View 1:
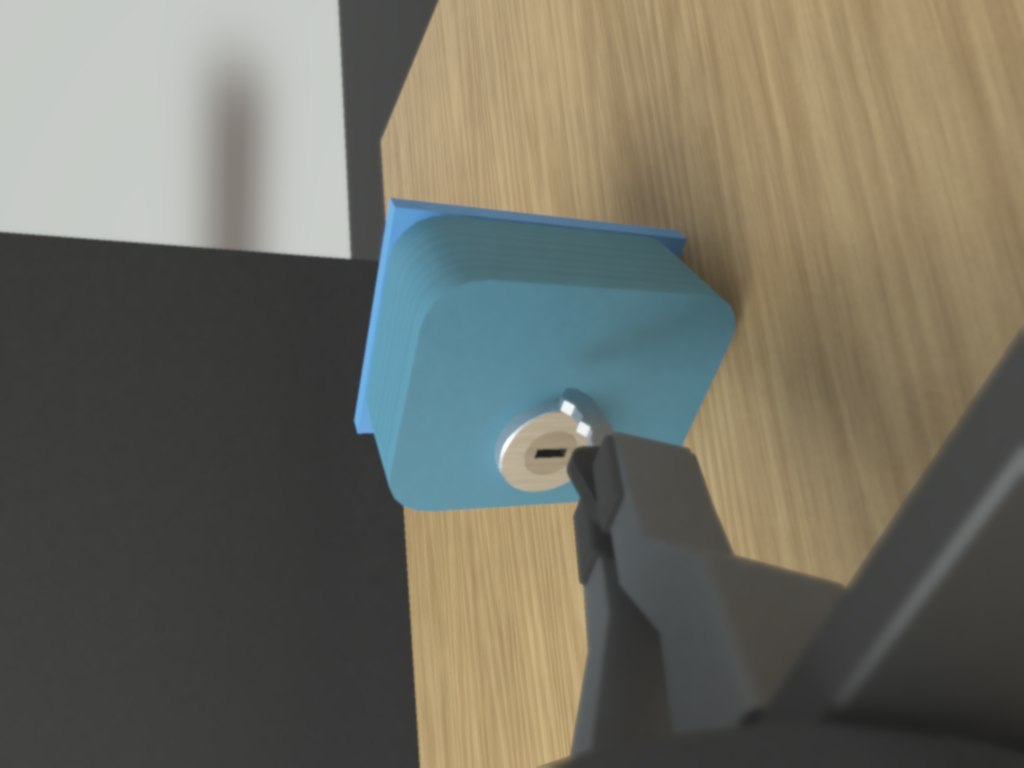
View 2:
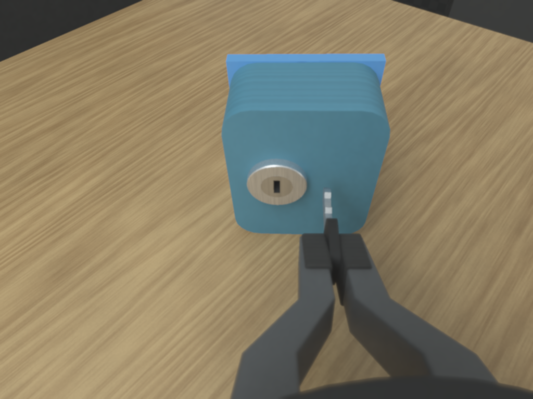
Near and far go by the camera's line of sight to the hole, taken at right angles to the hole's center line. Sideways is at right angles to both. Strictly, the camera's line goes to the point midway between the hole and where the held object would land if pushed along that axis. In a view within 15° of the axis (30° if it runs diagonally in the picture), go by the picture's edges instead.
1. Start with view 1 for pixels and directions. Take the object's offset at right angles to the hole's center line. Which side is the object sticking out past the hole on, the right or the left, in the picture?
right
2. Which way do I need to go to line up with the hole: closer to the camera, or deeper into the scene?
Deeper into the scene.
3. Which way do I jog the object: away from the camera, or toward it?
away
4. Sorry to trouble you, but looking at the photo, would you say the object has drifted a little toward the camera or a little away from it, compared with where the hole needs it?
toward
